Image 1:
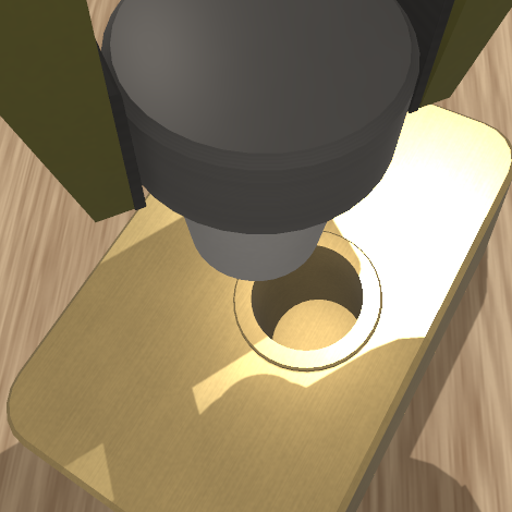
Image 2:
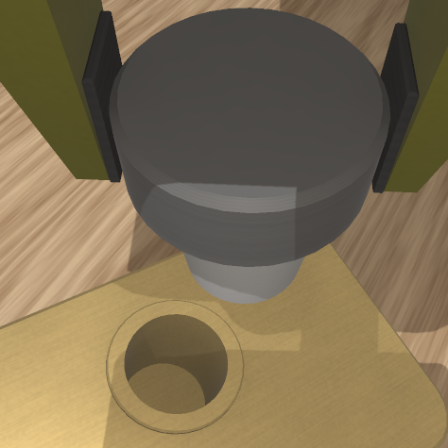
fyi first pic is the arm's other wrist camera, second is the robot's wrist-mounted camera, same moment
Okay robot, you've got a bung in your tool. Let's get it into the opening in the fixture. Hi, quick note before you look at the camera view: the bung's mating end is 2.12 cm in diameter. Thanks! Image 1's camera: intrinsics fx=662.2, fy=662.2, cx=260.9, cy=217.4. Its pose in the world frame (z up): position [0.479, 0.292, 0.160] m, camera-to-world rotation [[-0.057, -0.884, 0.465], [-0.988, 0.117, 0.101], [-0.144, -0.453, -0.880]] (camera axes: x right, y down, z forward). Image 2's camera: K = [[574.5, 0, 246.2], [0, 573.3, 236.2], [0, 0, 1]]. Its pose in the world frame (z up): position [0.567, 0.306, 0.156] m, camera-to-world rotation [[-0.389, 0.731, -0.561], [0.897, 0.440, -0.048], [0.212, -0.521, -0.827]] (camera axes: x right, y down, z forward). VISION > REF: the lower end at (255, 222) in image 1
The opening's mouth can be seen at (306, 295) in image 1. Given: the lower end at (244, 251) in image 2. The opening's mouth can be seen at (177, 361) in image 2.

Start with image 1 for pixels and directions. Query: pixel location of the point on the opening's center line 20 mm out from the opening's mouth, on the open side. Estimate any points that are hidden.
(296, 253)
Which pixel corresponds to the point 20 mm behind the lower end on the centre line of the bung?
(258, 126)
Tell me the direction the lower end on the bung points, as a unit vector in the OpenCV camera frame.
[-0.02, 0.53, 0.85]
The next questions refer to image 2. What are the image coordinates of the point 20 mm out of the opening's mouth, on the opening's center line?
(189, 324)
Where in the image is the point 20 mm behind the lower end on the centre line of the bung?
(247, 169)
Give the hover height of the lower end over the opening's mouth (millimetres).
42.3
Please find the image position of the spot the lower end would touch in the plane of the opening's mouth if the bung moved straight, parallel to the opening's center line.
(203, 350)
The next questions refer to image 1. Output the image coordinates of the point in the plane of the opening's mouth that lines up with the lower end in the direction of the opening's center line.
(289, 321)
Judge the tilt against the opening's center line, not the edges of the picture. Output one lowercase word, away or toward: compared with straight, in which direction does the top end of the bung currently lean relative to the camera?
away
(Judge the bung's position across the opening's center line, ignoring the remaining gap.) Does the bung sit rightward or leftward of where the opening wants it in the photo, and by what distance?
Leftward, 4.6 mm
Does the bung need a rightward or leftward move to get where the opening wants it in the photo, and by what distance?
Rightward, 4.6 mm
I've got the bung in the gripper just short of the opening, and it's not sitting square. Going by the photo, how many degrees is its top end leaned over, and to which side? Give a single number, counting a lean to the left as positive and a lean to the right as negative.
-11°
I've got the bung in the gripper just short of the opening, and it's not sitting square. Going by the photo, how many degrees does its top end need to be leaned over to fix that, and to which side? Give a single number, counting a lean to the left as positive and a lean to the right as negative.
11°
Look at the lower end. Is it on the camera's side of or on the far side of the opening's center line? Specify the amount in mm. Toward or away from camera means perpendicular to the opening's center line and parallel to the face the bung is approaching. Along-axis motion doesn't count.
4.1 mm to the camera's side
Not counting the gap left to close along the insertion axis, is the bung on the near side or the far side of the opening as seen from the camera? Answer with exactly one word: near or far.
near
